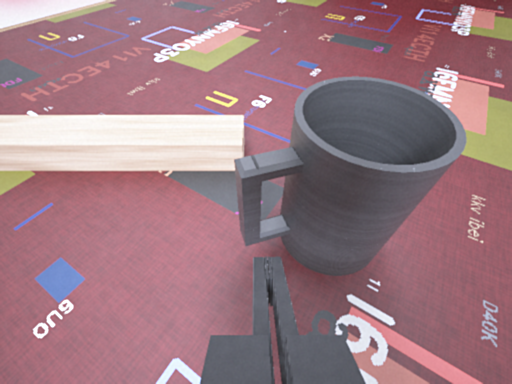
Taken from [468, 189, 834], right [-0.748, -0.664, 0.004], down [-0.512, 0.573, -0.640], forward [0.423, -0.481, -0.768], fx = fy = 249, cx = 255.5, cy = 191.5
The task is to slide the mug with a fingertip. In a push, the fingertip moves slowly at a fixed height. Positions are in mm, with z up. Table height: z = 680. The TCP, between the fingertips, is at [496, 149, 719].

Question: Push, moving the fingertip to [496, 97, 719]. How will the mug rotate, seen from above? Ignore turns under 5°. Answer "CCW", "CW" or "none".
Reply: none

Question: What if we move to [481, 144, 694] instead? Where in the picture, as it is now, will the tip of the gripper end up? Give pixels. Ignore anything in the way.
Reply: [291, 298]

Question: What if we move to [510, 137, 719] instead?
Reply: [260, 234]

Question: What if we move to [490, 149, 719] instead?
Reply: [276, 277]

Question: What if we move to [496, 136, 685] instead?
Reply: [278, 276]

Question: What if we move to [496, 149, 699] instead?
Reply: [265, 283]

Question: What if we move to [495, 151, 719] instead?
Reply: [264, 272]
